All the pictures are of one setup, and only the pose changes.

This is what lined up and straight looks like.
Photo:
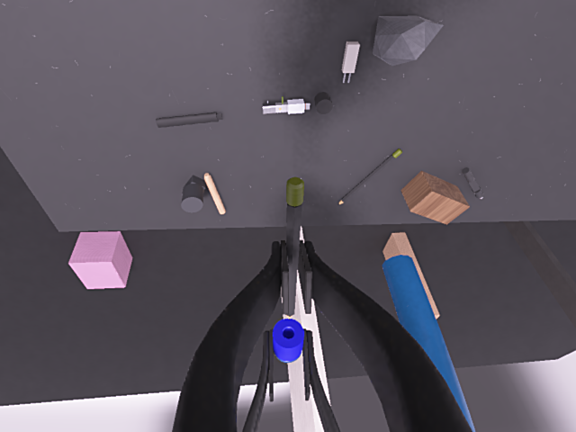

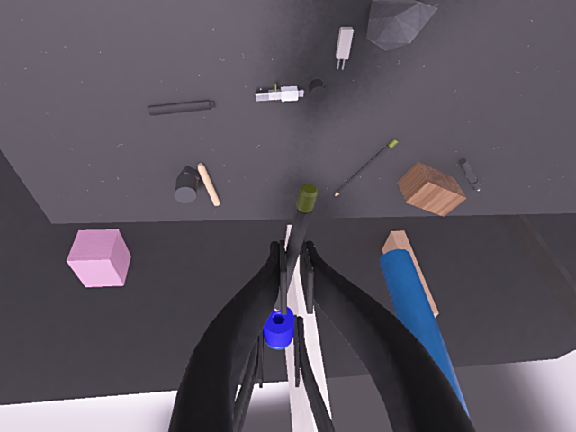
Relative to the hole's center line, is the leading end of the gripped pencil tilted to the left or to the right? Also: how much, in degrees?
Left, 7°

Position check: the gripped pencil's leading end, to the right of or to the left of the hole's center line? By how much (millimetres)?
Left, 1.4 mm

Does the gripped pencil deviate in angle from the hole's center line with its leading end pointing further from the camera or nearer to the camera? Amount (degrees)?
Further, 5°

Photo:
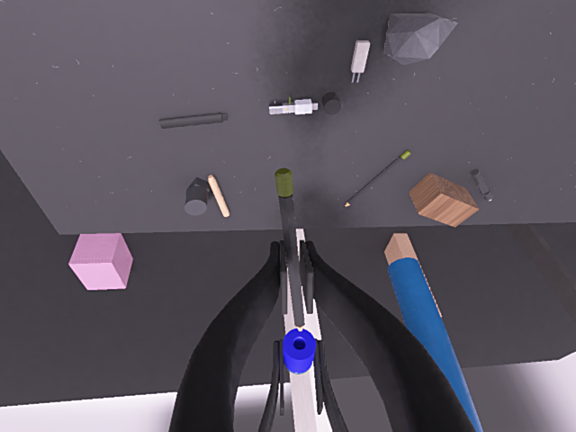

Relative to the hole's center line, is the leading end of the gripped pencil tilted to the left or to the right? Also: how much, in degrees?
Right, 7°

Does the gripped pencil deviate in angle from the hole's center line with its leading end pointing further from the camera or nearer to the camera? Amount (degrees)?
Nearer, 7°
